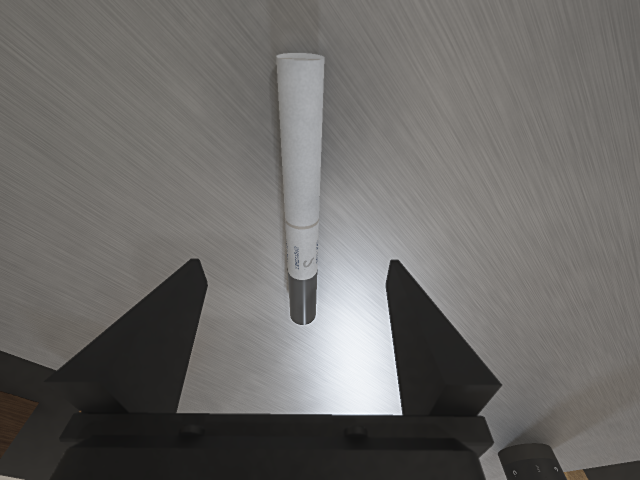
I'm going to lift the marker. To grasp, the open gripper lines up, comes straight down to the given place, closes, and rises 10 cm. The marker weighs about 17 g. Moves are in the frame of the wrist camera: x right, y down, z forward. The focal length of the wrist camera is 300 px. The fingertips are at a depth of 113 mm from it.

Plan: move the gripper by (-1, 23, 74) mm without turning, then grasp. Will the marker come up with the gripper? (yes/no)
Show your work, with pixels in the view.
Open fingertips: (249, 296) and (360, 296)
Their height above the table: 3 mm
Way in: clear.
The fingers overlap it by 14 mm from their tips.
Width at the pads: 16 mm
Once gripped, the pads press on it head-on.
Weight: about 17 g
Center of mass: (302, 225), 59 mm horizontally from the middle of where it's gripped
The pads can hold that.
Answer: yes

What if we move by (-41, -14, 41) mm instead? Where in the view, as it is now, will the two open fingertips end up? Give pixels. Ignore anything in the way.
(155, 236) and (289, 236)

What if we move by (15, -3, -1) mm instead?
(242, 262) and (428, 263)

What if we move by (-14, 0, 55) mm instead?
(216, 261) and (339, 261)

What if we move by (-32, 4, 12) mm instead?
(137, 278) and (303, 278)
